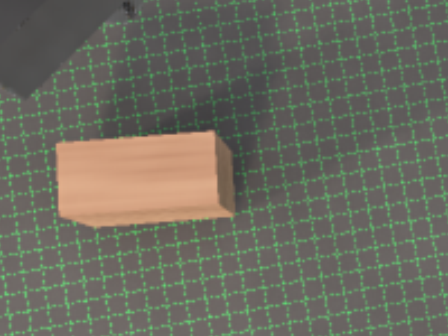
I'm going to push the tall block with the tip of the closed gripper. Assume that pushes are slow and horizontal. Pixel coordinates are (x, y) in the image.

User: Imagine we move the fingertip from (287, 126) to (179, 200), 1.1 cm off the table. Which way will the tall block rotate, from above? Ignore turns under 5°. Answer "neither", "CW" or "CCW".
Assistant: CW
